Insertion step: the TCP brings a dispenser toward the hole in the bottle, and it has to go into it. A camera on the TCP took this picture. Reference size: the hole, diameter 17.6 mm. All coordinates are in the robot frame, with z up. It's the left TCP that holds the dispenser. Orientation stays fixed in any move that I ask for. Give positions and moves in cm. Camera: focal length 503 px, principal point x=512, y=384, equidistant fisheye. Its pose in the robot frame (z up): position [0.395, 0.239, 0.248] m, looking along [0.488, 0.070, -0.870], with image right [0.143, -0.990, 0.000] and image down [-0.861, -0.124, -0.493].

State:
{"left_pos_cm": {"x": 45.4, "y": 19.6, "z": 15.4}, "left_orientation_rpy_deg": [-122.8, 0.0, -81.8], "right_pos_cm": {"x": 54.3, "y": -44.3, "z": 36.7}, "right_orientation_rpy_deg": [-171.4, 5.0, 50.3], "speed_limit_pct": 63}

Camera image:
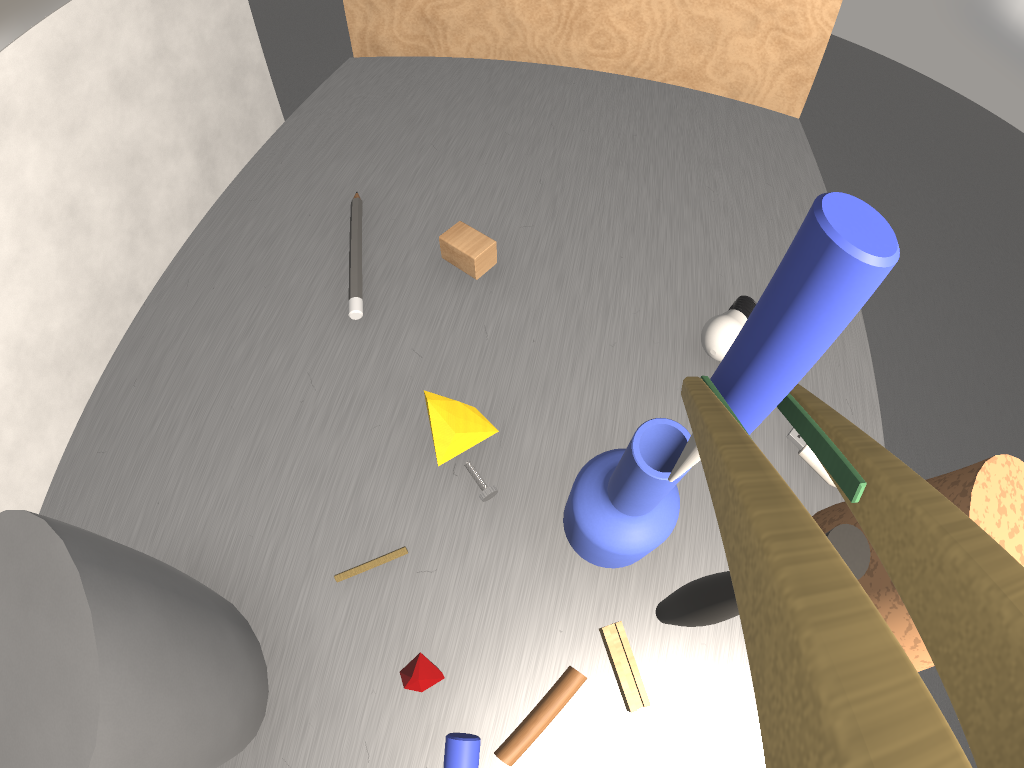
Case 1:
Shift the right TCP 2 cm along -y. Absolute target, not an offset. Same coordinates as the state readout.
{"x": 54.3, "y": -46.3, "z": 36.7}
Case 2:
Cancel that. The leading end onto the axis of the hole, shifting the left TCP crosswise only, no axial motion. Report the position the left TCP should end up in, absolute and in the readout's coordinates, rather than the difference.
{"x": 46.5, "y": 19.8, "z": 15.4}
